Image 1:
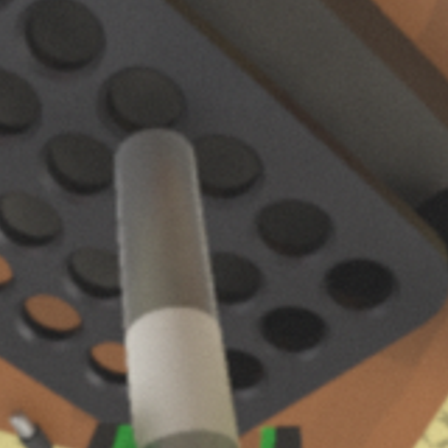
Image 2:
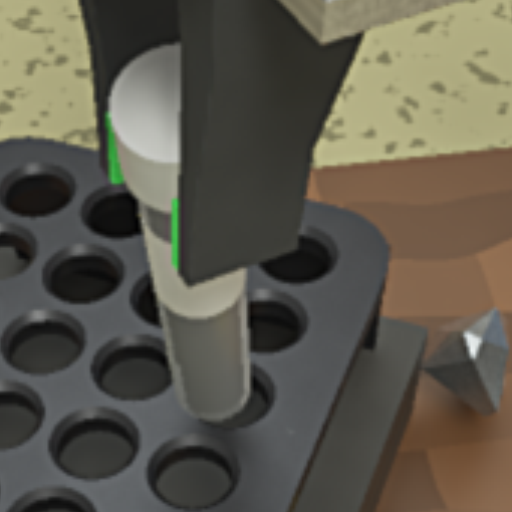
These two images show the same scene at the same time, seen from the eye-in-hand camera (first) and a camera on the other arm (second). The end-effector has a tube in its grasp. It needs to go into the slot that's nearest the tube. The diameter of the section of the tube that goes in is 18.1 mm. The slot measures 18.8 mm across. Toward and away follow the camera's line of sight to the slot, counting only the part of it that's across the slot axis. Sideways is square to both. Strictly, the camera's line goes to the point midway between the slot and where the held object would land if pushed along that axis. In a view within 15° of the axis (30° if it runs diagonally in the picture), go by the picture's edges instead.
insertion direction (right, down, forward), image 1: [0.00, -0.69, 0.72]
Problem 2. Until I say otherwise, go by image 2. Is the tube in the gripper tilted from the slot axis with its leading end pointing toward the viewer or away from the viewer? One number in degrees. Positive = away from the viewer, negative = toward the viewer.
16
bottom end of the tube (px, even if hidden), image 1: (154, 156)
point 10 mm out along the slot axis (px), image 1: (132, 129)
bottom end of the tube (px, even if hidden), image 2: (212, 387)
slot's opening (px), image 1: (141, 108)
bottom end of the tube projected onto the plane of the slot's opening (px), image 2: (213, 415)
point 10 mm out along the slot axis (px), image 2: (230, 366)
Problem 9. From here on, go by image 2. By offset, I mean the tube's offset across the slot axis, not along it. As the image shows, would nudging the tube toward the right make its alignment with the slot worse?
No
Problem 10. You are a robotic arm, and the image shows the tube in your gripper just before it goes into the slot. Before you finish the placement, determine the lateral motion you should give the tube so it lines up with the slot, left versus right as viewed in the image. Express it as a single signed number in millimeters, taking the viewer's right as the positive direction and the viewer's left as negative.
+4 mm
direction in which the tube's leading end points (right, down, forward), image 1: [-0.23, -0.78, 0.58]
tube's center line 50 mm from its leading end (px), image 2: (200, 283)
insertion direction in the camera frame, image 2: [0.04, 0.53, 0.85]
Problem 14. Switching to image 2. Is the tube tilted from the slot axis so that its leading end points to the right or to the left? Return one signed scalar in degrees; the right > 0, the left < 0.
2
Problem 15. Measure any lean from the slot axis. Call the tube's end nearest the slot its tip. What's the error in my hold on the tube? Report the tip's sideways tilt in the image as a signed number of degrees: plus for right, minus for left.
2°
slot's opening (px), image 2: (230, 393)
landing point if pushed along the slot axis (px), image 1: (162, 132)
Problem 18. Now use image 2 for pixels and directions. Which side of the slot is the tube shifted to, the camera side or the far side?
The camera side, 7 mm.
